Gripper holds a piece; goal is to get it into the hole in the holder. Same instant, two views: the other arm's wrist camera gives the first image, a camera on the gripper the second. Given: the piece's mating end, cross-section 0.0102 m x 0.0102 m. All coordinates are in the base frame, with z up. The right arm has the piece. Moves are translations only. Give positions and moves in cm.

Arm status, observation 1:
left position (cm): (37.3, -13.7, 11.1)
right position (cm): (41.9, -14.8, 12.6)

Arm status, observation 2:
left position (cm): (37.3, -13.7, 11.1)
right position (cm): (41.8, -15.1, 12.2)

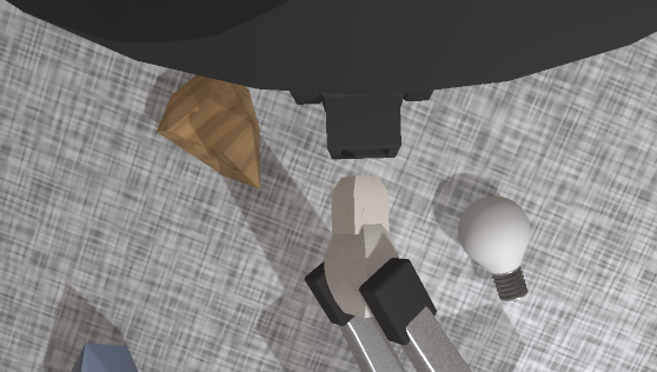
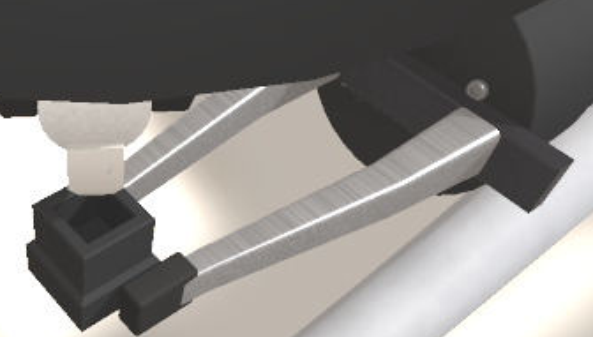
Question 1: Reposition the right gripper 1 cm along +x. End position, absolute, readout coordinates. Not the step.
(42.8, -15.1, 12.2)
